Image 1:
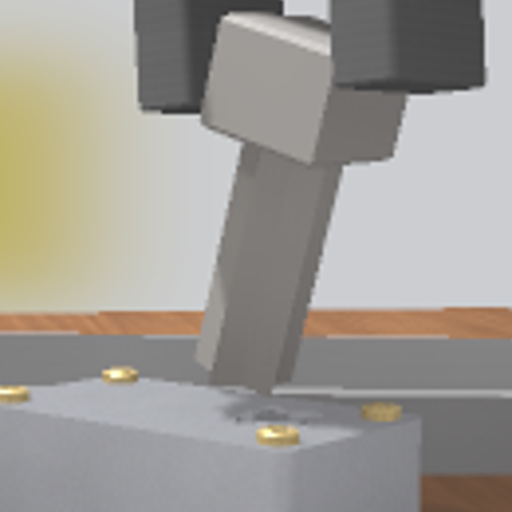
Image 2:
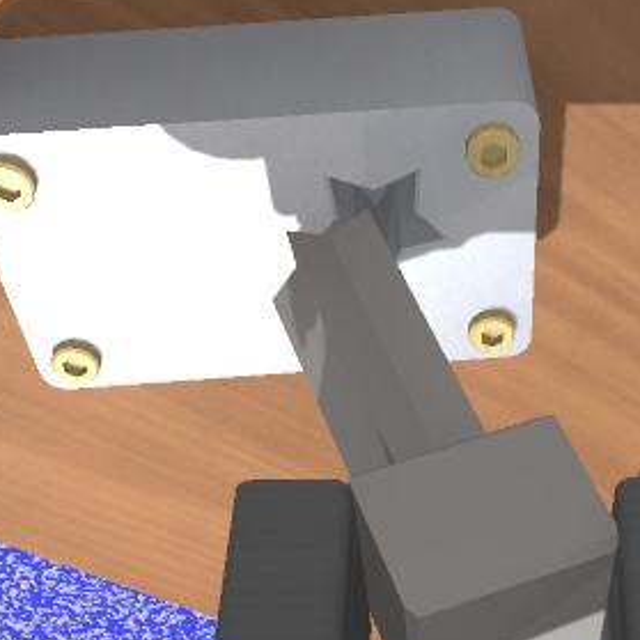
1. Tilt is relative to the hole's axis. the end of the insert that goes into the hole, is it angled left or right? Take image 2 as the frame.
left
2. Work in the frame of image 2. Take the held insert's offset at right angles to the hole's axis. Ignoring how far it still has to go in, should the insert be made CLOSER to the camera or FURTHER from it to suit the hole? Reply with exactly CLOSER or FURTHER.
CLOSER
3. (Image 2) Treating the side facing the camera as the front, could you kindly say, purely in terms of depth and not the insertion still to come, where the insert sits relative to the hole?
Behind it
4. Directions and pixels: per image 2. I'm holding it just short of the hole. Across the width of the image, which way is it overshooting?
To the left.
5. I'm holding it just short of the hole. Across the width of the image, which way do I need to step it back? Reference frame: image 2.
To the right.
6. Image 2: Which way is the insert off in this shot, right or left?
It's off to the left.
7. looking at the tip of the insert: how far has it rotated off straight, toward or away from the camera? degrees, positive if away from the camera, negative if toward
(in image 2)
-2°
